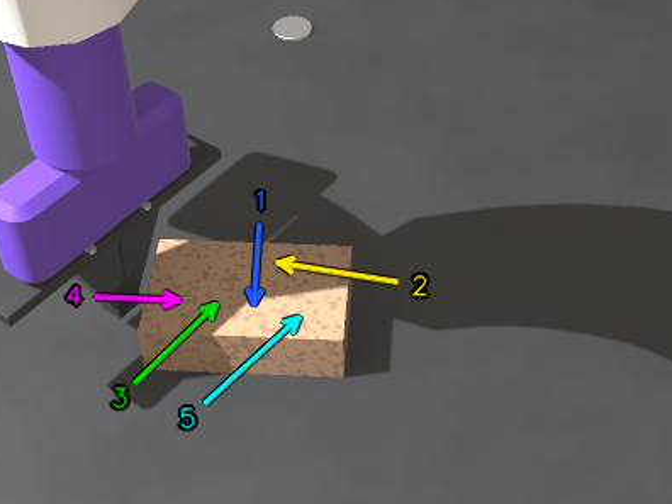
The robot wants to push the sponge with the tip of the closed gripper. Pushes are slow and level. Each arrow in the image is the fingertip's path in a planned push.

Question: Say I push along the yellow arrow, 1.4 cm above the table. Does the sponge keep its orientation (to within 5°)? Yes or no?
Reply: No
